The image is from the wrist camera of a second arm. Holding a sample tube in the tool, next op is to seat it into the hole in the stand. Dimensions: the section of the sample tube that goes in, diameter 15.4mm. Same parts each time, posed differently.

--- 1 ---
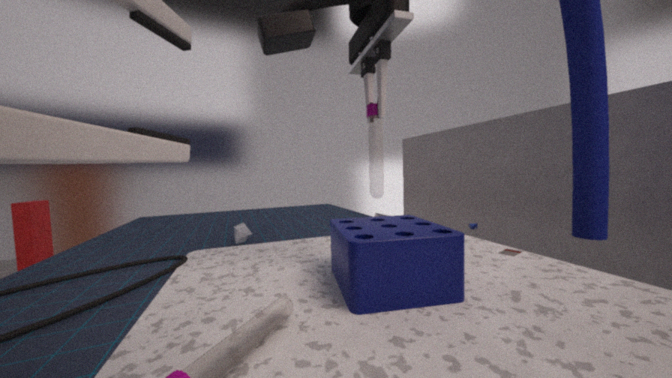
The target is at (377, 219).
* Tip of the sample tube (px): (377, 198)
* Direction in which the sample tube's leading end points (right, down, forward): [0.03, 1.00, 0.06]

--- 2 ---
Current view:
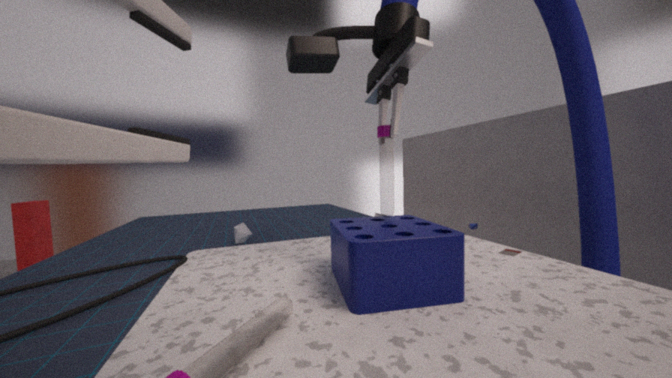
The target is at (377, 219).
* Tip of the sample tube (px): (387, 217)
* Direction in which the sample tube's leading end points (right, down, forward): [0.03, 1.00, 0.06]

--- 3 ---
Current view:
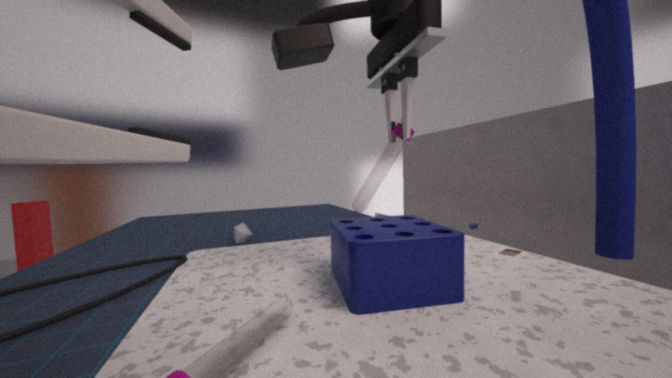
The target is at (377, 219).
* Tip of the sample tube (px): (355, 211)
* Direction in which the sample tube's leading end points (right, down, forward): [-0.49, 0.85, 0.19]
